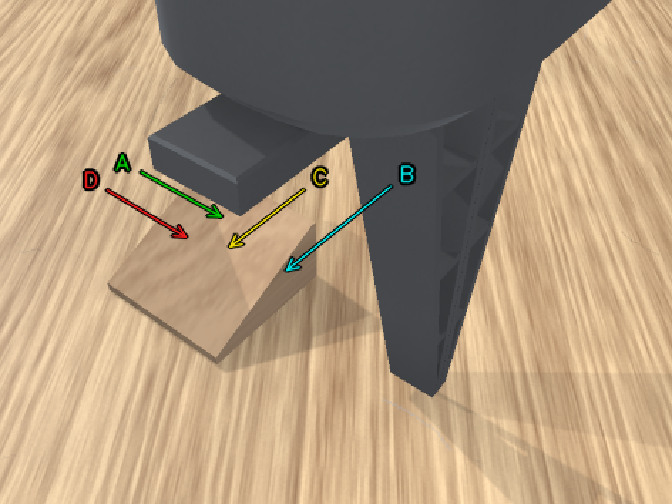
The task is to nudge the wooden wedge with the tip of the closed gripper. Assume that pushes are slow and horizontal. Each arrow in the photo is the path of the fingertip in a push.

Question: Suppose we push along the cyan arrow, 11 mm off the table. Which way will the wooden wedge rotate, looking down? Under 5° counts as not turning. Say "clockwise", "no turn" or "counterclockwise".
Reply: clockwise
